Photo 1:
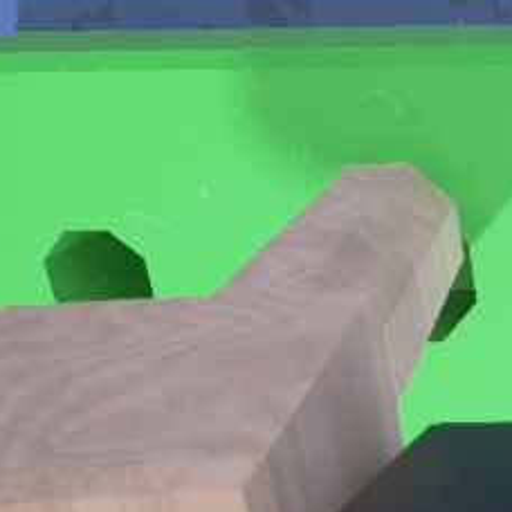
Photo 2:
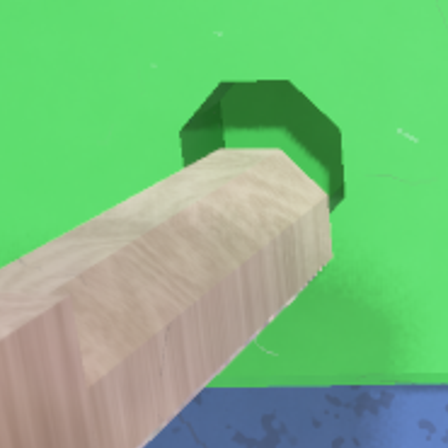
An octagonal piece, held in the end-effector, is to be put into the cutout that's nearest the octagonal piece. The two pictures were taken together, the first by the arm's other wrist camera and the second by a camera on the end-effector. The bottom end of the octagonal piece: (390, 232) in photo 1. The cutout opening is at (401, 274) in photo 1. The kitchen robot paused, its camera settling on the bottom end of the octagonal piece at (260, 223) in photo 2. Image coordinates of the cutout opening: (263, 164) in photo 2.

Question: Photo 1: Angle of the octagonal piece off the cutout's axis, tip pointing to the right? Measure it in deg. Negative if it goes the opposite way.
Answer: -8.1
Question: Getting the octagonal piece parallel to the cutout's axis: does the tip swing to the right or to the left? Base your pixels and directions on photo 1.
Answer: Right
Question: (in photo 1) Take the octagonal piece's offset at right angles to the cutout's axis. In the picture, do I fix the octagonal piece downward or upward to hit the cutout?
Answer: Fix it downward in the picture.
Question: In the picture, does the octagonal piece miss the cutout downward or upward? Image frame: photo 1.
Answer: It misses upward in the picture.
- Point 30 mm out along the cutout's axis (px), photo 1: (312, 354)
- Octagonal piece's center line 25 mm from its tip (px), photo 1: (350, 288)
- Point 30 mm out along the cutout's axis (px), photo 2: (209, 226)
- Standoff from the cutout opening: 3 mm
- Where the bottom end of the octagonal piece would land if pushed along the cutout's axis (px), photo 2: (264, 218)
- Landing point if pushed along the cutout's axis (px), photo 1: (397, 226)
